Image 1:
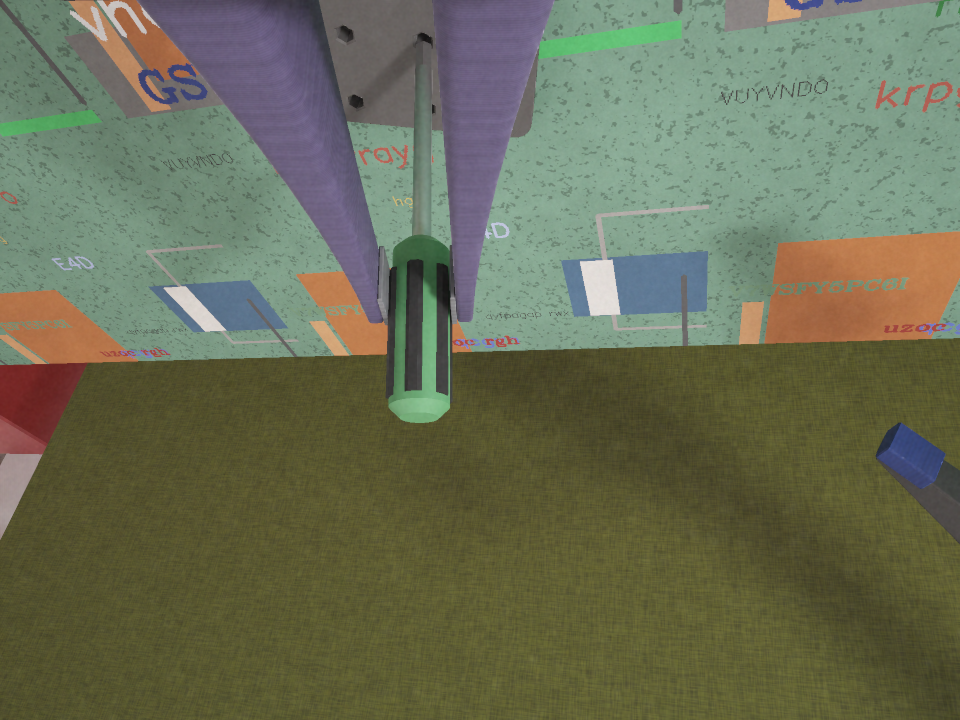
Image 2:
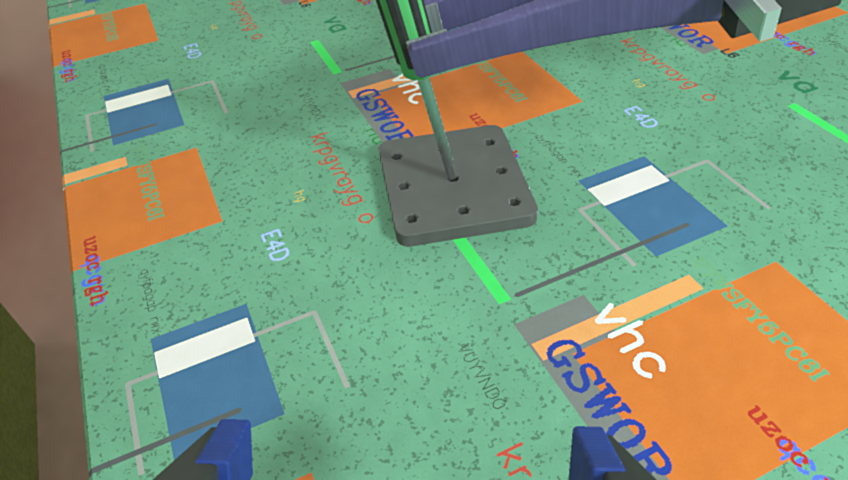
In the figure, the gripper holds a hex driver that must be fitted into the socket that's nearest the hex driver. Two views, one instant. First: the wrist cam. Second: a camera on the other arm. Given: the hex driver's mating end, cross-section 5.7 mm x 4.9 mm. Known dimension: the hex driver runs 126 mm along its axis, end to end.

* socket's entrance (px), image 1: (422, 42)
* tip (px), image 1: (423, 46)
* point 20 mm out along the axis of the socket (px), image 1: (411, 80)
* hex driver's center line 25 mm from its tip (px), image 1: (423, 108)
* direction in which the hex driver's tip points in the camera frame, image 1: [-0.02, -0.94, 0.35]
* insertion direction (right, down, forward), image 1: [0.13, -0.84, 0.52]
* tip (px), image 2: (452, 175)
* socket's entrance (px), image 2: (452, 177)
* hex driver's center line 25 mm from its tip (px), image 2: (443, 144)
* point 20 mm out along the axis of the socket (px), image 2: (451, 148)
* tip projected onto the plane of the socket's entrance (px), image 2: (452, 178)
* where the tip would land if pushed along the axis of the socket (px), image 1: (424, 43)
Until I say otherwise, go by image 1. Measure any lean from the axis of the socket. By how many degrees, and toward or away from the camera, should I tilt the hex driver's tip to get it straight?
9 degrees, away from the camera.
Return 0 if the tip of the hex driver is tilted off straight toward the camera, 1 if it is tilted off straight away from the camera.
0
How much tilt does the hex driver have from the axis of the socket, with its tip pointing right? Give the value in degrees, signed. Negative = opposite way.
-11
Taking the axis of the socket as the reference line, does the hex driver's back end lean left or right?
right
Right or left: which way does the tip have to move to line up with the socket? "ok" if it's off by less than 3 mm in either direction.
ok
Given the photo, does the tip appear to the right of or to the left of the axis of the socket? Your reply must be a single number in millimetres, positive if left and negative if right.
-0.7
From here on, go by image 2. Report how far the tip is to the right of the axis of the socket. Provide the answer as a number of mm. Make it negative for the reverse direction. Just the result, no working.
-0.1
